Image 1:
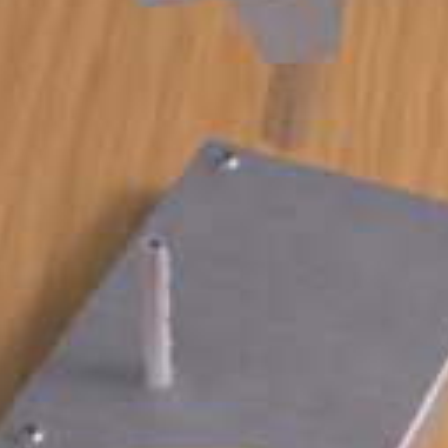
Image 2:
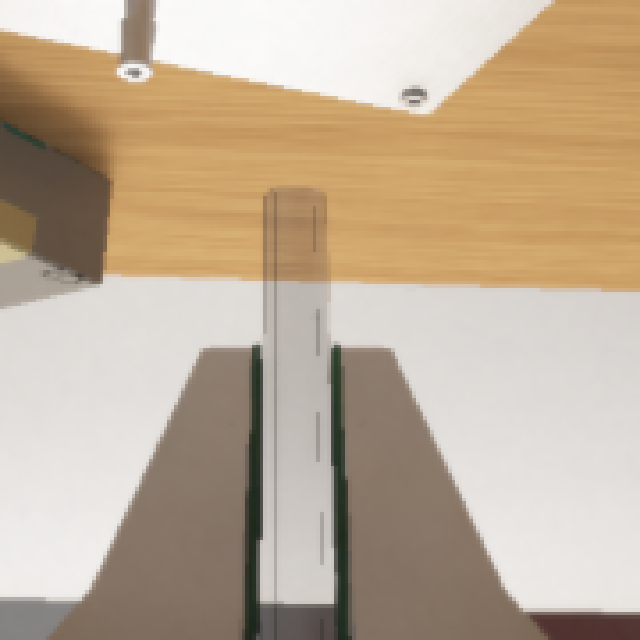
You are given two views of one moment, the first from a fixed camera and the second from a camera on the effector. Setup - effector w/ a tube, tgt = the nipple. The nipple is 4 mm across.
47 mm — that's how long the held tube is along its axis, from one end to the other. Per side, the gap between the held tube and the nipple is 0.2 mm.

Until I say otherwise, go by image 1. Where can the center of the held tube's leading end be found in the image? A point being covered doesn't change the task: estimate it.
(285, 137)

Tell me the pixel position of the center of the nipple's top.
(153, 243)

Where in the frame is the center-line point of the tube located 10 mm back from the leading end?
(297, 72)

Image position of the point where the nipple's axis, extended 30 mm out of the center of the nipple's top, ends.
(148, 41)

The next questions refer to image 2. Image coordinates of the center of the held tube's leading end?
(294, 194)

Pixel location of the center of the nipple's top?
(134, 72)

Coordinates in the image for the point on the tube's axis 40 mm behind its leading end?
(298, 628)

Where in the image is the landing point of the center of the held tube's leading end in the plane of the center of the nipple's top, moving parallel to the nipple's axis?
(294, 149)

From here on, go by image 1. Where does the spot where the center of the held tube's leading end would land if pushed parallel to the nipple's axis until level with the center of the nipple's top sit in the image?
(284, 171)

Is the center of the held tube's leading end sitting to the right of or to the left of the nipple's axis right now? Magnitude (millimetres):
right, 17.6 mm

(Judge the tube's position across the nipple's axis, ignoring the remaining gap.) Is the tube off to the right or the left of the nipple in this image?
The right

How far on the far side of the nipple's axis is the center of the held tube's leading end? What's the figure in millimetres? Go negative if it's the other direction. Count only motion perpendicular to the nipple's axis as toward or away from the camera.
15.6

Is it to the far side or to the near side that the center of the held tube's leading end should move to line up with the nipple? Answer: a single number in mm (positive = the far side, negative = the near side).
-15.6

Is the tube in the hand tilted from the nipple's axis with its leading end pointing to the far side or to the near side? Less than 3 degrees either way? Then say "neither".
neither

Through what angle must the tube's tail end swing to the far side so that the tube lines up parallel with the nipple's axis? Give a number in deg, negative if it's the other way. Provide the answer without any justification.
0

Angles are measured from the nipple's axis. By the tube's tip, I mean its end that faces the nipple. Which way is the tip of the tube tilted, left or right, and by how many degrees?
Left, 7 degrees
